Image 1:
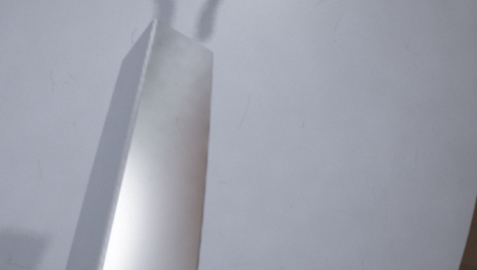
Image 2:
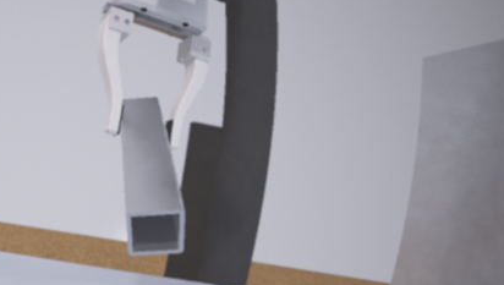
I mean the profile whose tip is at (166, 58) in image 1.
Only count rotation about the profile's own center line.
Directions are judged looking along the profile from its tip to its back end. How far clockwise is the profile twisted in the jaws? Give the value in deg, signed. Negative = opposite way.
-26.5

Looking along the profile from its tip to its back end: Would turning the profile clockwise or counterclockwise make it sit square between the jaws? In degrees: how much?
Clockwise, 26.5°

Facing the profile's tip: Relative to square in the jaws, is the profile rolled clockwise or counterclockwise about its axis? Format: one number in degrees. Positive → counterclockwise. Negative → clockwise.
26.5

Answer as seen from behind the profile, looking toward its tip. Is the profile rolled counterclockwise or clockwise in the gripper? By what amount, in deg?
Clockwise, 26.5°
